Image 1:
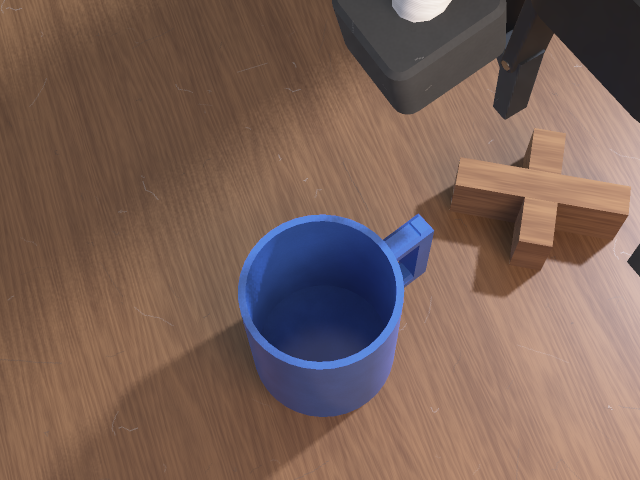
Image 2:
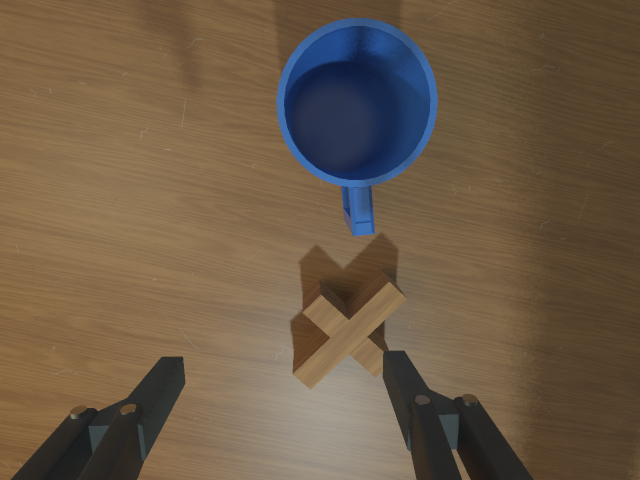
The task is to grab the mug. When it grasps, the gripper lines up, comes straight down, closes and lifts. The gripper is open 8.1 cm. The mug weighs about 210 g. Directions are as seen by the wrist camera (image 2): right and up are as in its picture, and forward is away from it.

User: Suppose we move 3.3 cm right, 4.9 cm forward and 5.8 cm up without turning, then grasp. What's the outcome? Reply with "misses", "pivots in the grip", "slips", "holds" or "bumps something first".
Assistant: misses

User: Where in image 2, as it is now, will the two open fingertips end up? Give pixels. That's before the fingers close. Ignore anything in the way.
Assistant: [277, 231] and [429, 228]
